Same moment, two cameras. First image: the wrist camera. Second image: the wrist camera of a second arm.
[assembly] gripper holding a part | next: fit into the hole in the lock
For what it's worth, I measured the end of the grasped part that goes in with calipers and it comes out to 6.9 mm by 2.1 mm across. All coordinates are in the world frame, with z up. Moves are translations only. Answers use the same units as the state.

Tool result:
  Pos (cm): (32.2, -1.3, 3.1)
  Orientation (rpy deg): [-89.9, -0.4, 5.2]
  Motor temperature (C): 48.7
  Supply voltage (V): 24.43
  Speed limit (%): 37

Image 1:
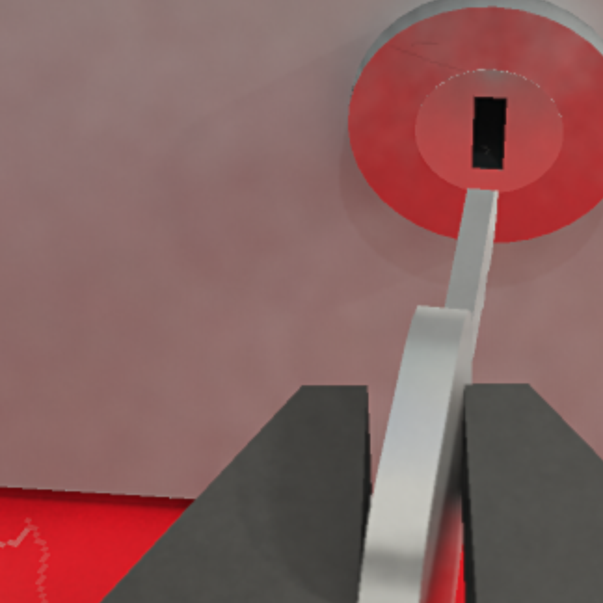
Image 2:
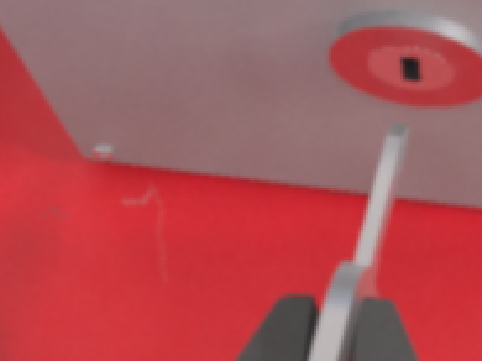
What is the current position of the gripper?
(32.2, -1.3, 3.1)
